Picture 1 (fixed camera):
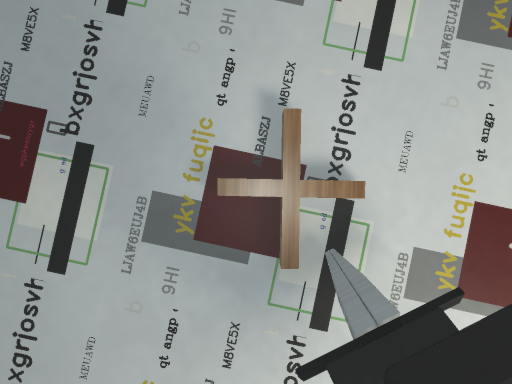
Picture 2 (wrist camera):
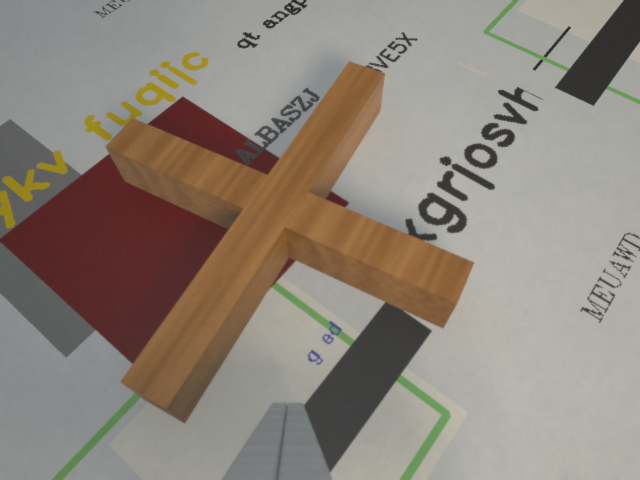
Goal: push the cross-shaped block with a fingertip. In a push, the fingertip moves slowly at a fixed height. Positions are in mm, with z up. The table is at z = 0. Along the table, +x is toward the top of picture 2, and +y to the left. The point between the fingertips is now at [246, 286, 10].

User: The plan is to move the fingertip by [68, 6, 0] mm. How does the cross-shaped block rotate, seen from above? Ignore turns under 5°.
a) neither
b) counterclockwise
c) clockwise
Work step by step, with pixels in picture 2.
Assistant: The push goes from [288, 427] to [276, 216].
In picture 2, it goes mostly up.
The center of mass is at [278, 217].
The push's line passes through the center of mass.
Pushing up, through the center of mass, slides it with almost no turn.
Answer: a
